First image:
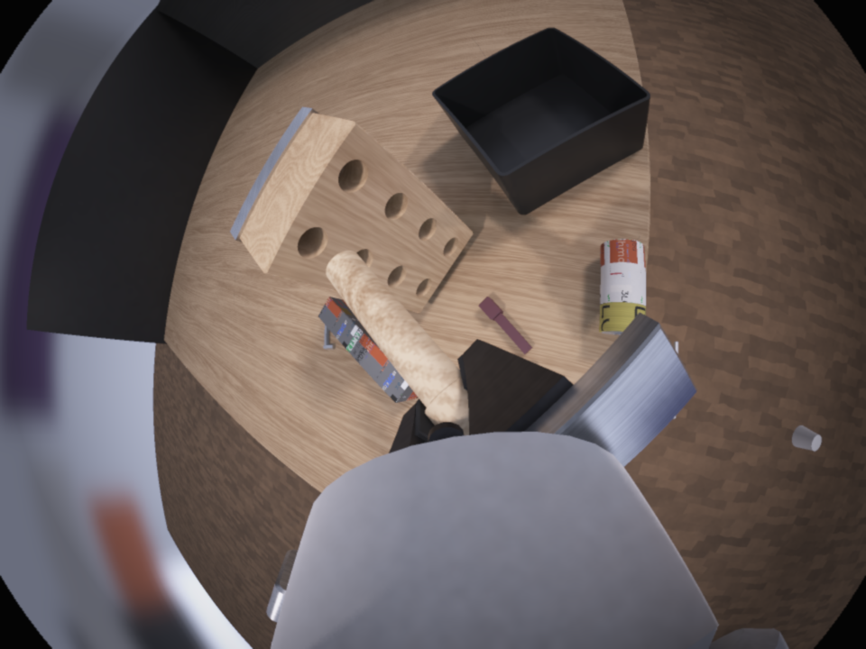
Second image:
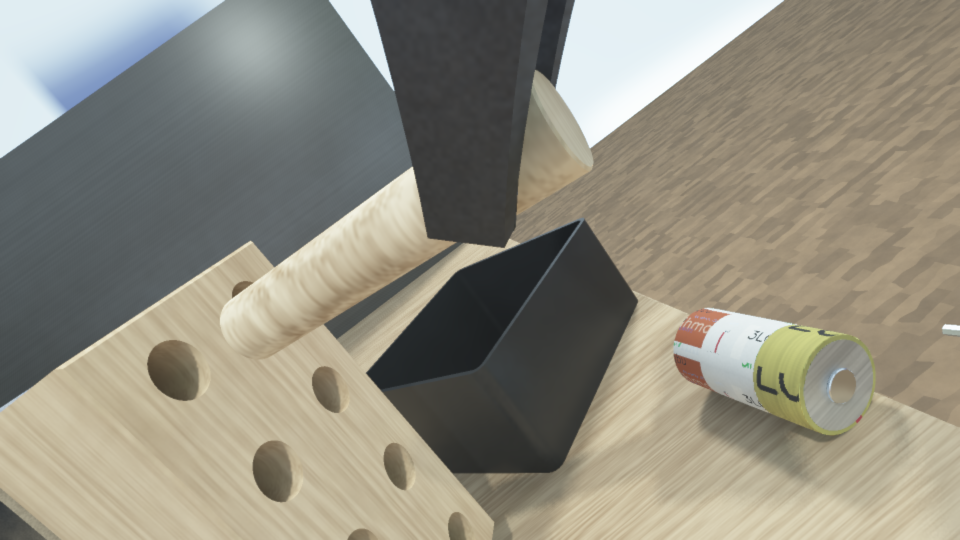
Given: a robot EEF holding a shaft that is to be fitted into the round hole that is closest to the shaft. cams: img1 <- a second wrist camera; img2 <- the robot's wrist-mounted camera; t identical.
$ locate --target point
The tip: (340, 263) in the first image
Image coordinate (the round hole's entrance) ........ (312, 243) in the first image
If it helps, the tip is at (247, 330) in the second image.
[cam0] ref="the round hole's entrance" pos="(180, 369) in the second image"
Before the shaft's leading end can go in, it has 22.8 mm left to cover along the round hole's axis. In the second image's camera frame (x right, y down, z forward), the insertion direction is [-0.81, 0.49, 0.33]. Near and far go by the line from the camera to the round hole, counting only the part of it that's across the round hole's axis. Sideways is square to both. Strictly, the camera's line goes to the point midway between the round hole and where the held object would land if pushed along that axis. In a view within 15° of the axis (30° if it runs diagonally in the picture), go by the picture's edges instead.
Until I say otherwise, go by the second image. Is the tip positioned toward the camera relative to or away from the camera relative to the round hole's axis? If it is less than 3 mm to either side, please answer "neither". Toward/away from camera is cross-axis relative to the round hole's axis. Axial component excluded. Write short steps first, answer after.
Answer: The second image: tip at (247, 330), round hole at (180, 369)
The first image: tip at (340, 263), round hole at (312, 243)
Let g be the gap along the axis, d the offset away from the second image's camera, and s the offset downward in the second image
s ≈ 1.5 mm
In the second image it looks 16.0 mm out along the axis: 0.67 g + 0.75 d - 0.01 s = 16.0
In the first image it looks -1.3 mm across the axis (down is positive): -0.98 d - 0.18 s = -1.3
Solving: g = 22.7 mm, d = 1.1 mm
Answer: neither
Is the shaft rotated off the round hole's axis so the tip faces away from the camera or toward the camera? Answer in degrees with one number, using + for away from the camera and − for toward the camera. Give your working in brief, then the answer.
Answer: If it were straight, the shaft would be seen about 48° from end-on
It's seen about 41° from end-on
Its tail end leans 48 - 41 = 7° toward the camera, so its tip points away from the camera
Answer: +7
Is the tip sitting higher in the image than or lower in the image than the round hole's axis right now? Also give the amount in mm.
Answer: Lower, 1.5 mm
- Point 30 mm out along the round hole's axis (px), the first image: (346, 272)
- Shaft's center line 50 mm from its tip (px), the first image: (408, 347)
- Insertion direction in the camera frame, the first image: [-0.70, -0.57, 0.42]
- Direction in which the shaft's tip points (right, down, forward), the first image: [-0.62, -0.68, 0.40]
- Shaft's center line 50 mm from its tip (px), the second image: (397, 230)
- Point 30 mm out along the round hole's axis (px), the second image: (261, 313)
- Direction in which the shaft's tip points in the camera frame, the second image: [-0.78, 0.44, 0.45]
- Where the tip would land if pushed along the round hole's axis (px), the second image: (187, 372)
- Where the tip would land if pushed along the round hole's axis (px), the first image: (316, 242)
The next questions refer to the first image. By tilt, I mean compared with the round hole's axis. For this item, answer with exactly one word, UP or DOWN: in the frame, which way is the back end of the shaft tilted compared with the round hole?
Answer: DOWN
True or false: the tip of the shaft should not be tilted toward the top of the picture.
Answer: True
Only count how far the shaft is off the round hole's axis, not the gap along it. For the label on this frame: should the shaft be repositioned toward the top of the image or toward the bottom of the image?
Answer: Bottom
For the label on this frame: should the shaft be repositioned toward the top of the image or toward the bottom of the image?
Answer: Bottom
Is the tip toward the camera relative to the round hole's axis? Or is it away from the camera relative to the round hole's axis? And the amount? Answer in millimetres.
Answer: Away, 1.3 mm
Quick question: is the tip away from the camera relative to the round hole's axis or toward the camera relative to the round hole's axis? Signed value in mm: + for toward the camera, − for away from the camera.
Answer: -1.3
